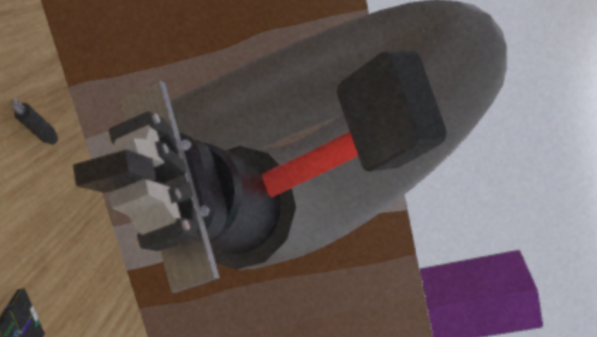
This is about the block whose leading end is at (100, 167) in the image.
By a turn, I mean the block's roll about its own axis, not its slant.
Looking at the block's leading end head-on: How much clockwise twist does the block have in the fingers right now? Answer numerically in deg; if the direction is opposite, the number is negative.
+7
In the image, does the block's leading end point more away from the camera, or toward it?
toward
